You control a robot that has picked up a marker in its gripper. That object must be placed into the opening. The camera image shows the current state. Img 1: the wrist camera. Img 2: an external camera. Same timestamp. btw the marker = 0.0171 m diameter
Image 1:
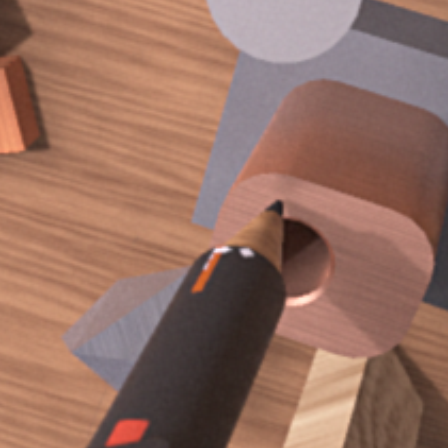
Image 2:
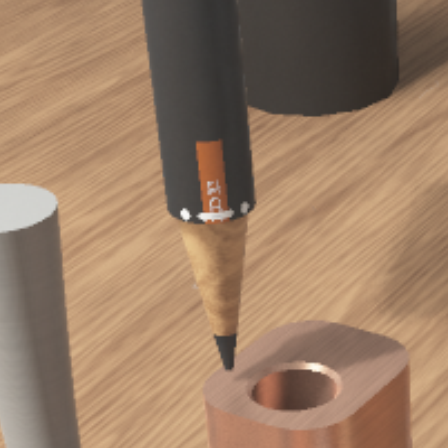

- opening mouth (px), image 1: (284, 261)
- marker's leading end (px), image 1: (278, 203)
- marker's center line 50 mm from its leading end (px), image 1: (215, 332)
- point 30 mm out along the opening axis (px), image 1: (251, 336)
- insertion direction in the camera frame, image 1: [0.33, -0.49, 0.81]
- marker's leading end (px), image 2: (229, 369)
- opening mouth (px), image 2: (294, 386)
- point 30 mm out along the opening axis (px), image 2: (283, 251)
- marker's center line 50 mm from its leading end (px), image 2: (204, 134)
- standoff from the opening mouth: 3 mm
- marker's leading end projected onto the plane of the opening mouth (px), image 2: (230, 380)
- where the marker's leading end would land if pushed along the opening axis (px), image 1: (281, 197)
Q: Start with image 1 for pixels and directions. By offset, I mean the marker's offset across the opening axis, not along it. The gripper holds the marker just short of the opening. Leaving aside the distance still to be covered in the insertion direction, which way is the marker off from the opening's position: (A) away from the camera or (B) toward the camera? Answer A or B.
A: B
